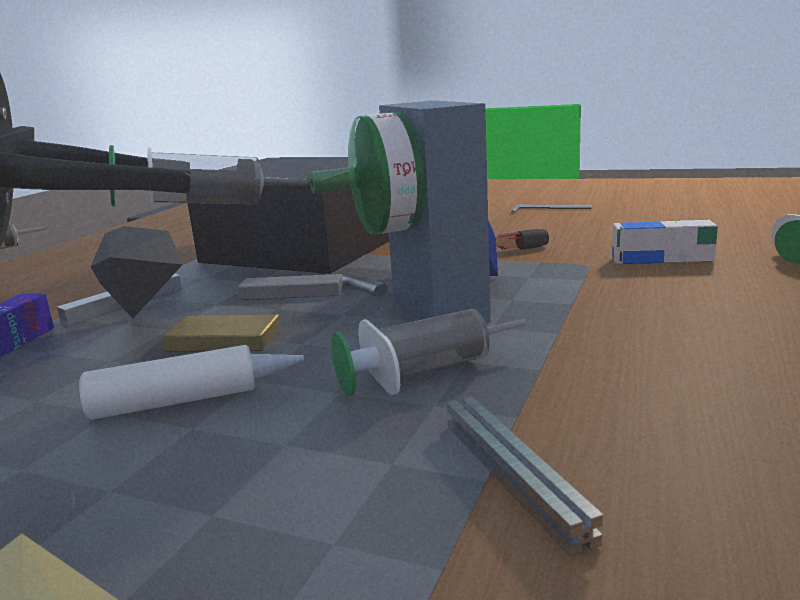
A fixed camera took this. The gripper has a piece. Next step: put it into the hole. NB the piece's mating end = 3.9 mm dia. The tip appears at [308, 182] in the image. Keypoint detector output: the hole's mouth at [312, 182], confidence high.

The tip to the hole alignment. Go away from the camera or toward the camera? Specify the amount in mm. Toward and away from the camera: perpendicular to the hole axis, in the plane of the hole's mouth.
Hard to tell from this view: somewhere between 5.0 mm toward and 5.0 mm away. A closer look or another angle would help.
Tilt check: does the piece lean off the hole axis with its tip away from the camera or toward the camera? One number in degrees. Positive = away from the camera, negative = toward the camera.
2
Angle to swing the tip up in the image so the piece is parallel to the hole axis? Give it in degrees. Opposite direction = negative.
9
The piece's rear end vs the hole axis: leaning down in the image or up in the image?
up
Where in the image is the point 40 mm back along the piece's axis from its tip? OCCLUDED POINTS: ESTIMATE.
[220, 179]
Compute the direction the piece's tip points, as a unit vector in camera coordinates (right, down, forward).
[0.94, -0.03, 0.35]
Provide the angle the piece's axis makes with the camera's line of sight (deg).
77°
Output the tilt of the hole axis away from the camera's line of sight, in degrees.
78°
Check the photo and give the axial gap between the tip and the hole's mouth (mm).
1.5 mm
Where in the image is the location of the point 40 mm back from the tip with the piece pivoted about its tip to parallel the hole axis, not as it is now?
[221, 193]
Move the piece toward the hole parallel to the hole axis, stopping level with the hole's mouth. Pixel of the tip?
[311, 182]
